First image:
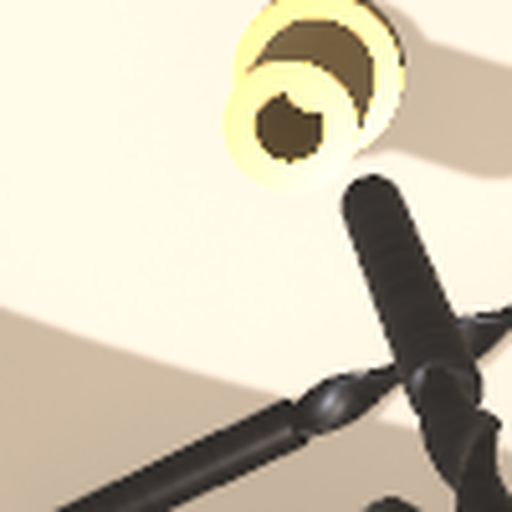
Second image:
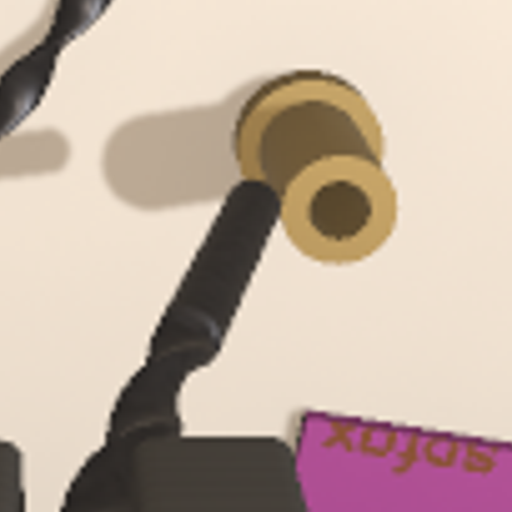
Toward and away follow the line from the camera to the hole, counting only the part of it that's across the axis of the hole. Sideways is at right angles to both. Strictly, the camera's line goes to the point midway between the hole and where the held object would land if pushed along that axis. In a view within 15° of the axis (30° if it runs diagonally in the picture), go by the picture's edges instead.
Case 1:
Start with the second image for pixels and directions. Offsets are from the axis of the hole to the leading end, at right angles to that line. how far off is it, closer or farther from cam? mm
closer, 4 mm

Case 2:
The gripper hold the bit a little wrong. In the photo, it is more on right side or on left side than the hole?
Left side

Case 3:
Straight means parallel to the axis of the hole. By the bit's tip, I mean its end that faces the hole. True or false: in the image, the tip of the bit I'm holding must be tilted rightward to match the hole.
False

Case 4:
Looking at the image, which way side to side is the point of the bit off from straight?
Right

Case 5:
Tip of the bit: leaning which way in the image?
Right
